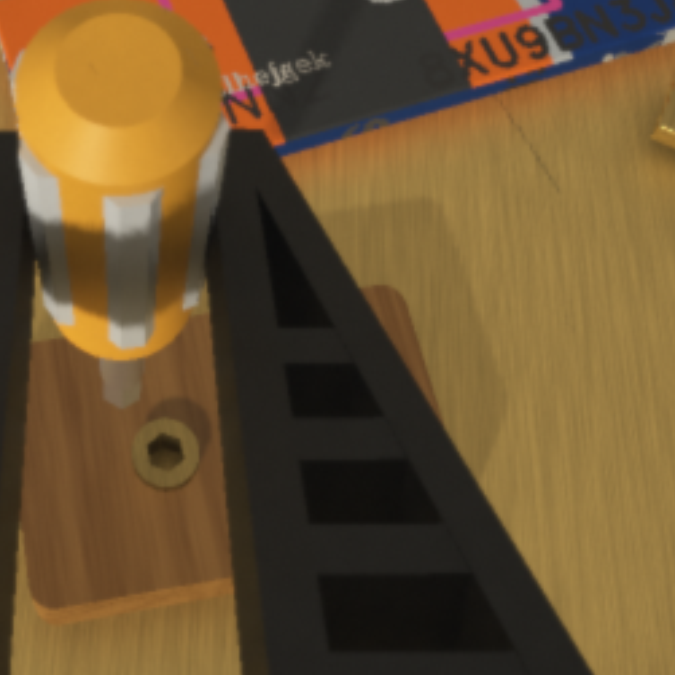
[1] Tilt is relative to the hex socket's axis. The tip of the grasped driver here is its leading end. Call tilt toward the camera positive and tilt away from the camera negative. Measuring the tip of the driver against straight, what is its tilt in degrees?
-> -6°

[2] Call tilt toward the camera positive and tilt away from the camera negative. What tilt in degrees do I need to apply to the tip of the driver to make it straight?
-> +6°

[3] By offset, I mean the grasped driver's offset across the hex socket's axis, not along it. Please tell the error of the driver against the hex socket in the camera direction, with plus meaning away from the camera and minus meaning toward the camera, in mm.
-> +2 mm

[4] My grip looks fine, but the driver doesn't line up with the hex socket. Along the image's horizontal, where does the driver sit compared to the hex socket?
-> To the left of it.

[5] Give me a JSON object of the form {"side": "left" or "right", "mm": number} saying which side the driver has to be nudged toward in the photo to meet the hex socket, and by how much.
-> {"side": "right", "mm": 6}

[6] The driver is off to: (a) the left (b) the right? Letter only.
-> a

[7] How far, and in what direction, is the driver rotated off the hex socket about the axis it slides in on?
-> 9 degrees clockwise

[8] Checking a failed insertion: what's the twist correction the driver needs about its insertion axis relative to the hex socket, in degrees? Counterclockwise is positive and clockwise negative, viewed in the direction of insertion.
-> 9°

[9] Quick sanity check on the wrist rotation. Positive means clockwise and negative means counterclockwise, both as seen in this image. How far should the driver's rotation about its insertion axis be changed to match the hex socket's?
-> -9°
